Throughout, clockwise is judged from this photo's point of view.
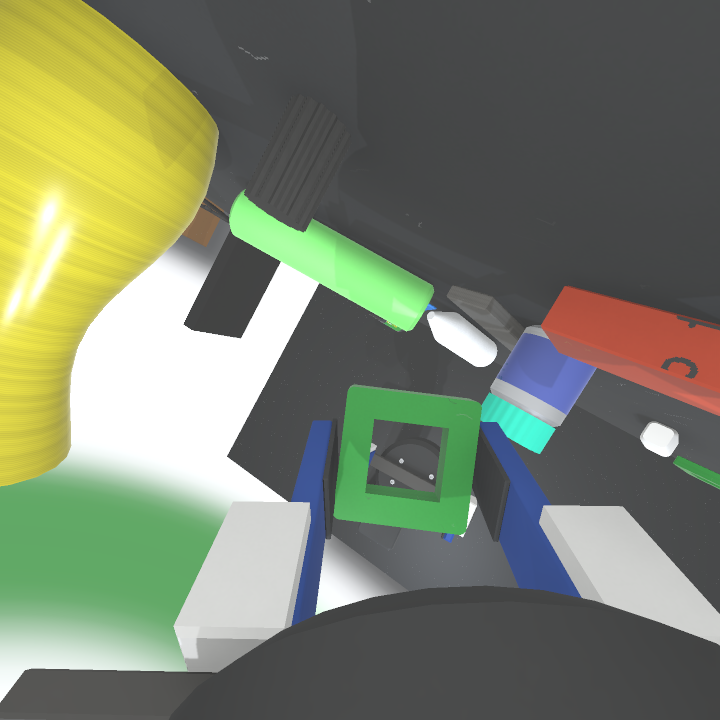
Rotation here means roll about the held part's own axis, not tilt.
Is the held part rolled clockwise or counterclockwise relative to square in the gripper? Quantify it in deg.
7° clockwise
